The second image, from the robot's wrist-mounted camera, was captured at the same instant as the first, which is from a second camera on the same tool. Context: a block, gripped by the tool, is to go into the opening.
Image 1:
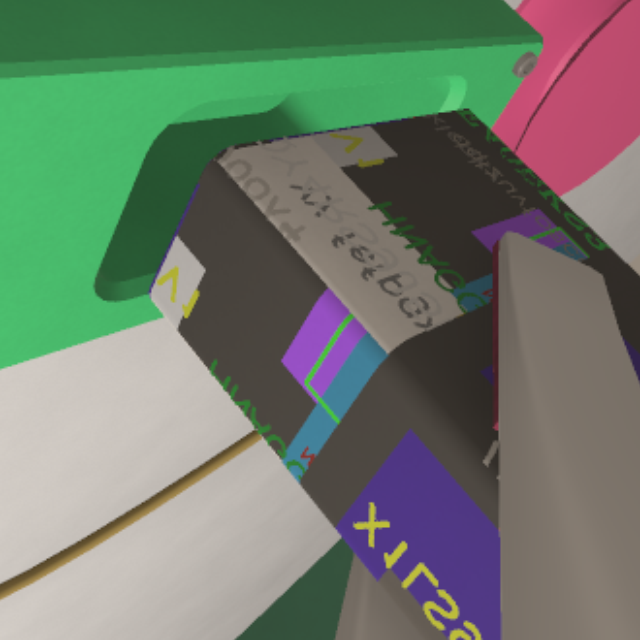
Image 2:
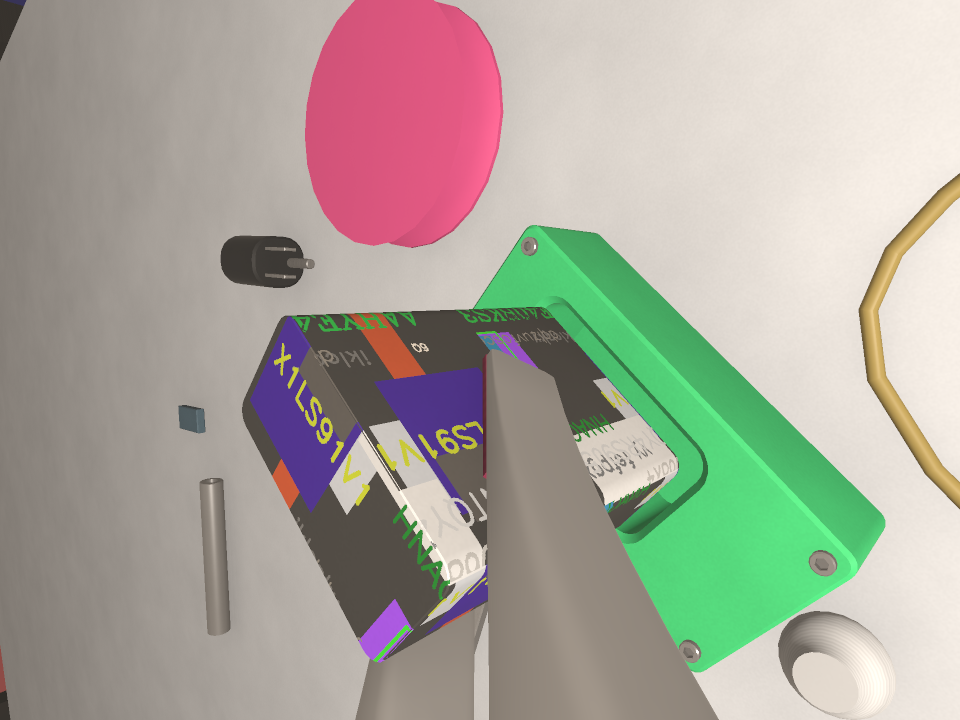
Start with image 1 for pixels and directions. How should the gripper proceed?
It's lined up and straight, so push it straight in.
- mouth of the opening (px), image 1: [303, 179]
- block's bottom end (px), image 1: [326, 195]
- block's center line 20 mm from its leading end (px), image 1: [408, 283]
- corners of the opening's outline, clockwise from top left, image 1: [174, 116], [468, 82], [384, 219], [96, 300]
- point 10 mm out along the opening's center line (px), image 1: [342, 222]
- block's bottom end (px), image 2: [574, 414]
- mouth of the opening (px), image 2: [586, 416]
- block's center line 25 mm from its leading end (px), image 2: [516, 429]
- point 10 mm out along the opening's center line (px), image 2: [566, 422]
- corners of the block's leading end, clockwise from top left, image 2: [539, 300], [686, 466], [610, 534], [486, 373]
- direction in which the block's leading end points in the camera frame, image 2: [0.67, -0.08, 0.74]
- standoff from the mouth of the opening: 4.2 mm
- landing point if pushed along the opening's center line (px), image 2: [582, 412]
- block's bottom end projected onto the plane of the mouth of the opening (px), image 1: [310, 177]
